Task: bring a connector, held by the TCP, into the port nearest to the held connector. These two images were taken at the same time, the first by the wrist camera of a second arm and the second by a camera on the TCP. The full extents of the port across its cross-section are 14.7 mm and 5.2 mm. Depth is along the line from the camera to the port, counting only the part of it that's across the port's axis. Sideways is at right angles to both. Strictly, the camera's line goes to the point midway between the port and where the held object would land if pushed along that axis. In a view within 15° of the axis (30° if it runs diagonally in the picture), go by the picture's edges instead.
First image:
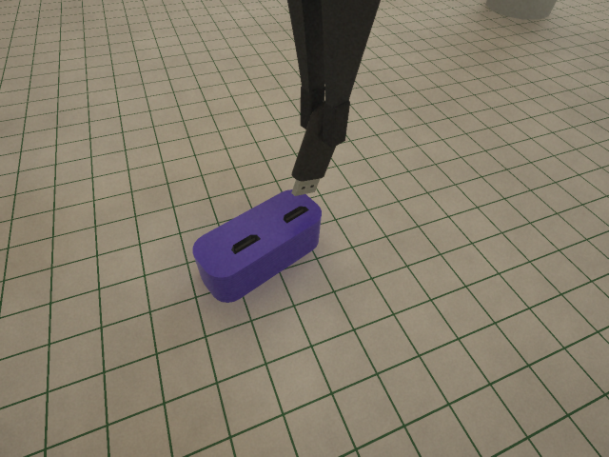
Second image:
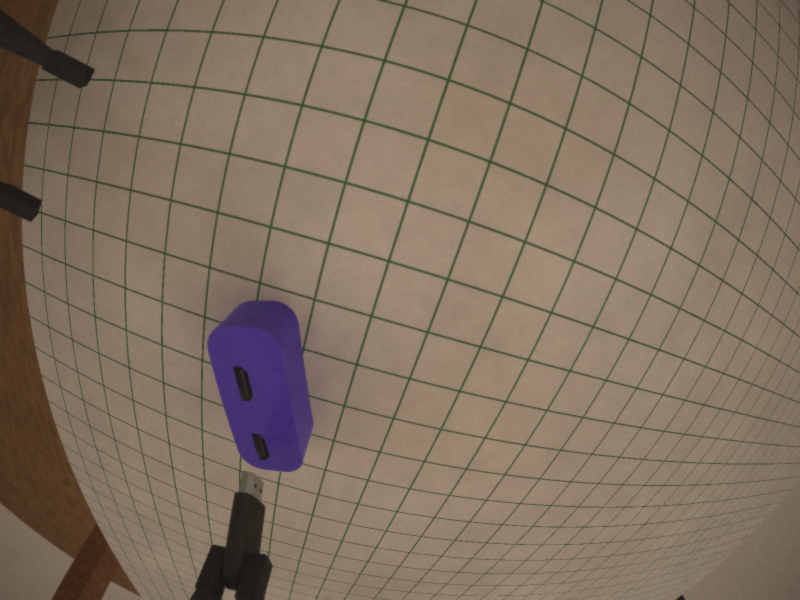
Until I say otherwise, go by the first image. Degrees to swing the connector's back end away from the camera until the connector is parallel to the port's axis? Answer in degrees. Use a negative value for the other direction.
-16
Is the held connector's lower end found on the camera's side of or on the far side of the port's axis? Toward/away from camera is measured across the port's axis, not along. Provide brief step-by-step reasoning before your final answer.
The first image: tip at [302, 192], port at [295, 213]
The second image: tip at [254, 477], port at [261, 447]
Let g be the gap along the axis, d the offset away from the first image's camera, and s the offset to the right in the first image
s ≈ 3.1 mm
In the first image it looks 10.6 mm out along the axis: 0.67 g + 0.74 d - 0.01 s = 10.6
In the second image it looks 2.1 mm across the axis (right is positive): 0.98 d - 0.22 s = 2.1
Solving: g = 12.7 mm, d = 2.8 mm
=> Far side
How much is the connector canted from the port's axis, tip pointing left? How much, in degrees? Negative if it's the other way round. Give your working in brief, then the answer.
Tip at [302, 192]
20 mm back along its center line: [315, 155]
If it were straight, that would be at [303, 159]
The difference has a component of 11.9 px right
At about 2.21 px/mm, that's 11.9 / 2.21 = 5.4 mm
Its back end leans asin(5.4 / 20) = 16° that way, so its tip points left
=> 16
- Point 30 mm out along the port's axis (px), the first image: [296, 168]
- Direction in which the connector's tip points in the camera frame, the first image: [-0.30, 0.78, 0.55]
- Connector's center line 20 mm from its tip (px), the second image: [246, 527]
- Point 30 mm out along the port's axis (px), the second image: [237, 505]
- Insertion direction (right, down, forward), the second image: [0.00, -0.36, 0.93]
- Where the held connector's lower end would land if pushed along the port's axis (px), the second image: [263, 454]
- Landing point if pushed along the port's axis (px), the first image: [301, 209]
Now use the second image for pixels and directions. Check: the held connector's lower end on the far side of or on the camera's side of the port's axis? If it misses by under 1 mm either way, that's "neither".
Far side
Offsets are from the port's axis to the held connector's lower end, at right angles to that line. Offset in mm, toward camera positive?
-3.6 mm
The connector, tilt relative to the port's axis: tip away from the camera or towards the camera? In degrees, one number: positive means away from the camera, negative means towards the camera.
-19
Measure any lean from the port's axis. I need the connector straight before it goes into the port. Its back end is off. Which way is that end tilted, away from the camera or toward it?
Away from the camera.
